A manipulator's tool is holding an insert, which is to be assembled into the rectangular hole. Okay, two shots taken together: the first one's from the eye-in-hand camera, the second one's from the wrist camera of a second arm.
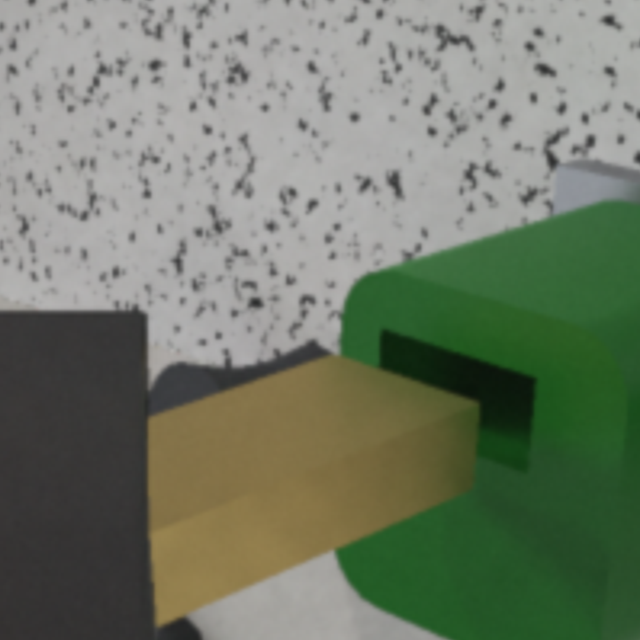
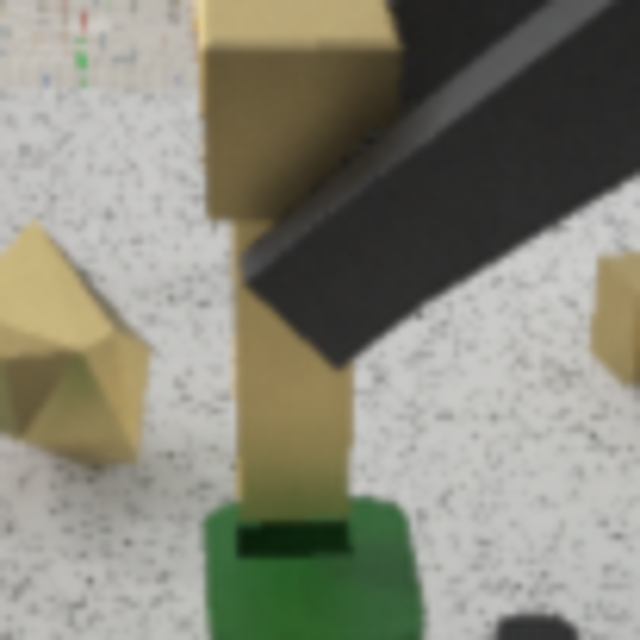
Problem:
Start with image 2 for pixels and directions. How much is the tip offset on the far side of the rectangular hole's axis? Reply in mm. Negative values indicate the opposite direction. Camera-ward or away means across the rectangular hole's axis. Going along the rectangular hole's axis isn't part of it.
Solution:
-0.2
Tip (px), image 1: [402, 419]
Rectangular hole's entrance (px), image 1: [452, 399]
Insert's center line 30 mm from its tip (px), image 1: [211, 493]
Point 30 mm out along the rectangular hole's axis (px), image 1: [271, 469]
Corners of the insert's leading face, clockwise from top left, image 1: [334, 353], [479, 403], [473, 489], [331, 435]
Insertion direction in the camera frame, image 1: [0.73, -0.31, 0.61]
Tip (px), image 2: [293, 503]
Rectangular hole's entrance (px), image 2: [293, 539]
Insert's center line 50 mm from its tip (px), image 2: [293, 266]
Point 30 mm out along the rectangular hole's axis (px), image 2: [294, 408]
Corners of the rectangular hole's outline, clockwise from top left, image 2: [234, 523], [348, 519], [354, 555], [237, 559]
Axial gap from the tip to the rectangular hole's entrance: 8.7 mm
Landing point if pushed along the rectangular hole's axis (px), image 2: [293, 539]
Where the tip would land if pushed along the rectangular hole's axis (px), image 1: [451, 400]

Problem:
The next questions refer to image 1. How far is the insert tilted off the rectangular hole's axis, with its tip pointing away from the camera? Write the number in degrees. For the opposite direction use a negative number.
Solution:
0.0
